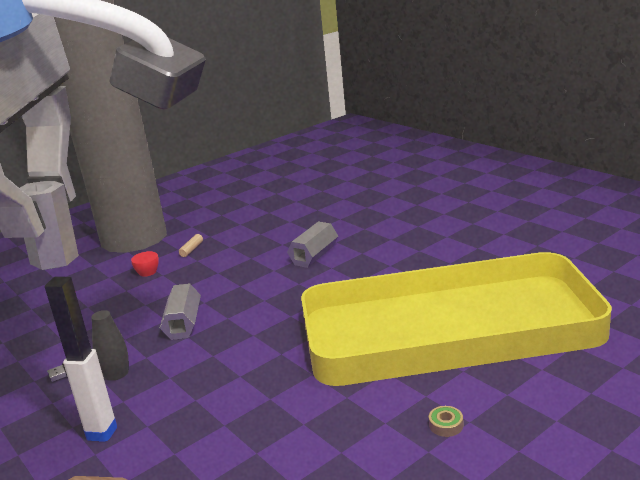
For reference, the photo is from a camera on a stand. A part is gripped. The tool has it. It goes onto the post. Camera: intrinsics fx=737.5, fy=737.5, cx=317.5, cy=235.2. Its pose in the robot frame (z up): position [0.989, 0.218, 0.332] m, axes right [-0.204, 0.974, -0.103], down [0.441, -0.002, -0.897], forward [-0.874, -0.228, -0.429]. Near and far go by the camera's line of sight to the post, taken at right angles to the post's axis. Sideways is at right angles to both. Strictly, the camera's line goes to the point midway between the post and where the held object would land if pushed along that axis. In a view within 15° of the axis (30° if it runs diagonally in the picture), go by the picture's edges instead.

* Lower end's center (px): (54,260)
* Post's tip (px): (57,281)
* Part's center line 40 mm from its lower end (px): (41,201)
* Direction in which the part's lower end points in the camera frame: [0.06, 0.92, 0.39]
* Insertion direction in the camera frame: [0.10, 0.90, 0.43]
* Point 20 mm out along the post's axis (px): (49,253)
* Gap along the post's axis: 11 mm
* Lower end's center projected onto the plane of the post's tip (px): (59,275)

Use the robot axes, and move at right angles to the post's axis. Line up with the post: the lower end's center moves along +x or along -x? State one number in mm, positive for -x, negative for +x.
-8

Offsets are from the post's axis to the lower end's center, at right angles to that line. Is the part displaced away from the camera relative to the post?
Yes

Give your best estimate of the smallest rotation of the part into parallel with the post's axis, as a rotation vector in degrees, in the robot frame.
[2, 3, 0]

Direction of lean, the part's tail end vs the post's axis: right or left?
Right

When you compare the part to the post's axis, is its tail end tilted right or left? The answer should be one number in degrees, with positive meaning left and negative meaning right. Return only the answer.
-3

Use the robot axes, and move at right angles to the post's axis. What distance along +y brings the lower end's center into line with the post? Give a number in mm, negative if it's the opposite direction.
4

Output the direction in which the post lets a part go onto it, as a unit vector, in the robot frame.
[0.00, 0.00, -1.00]

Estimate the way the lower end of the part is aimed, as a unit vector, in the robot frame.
[0.05, -0.03, -1.00]
